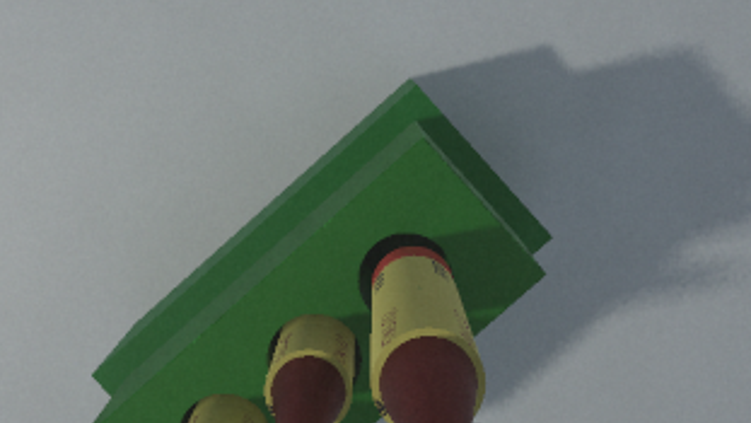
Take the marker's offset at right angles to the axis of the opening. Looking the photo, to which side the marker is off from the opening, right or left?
Right
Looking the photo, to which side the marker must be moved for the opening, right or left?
Left
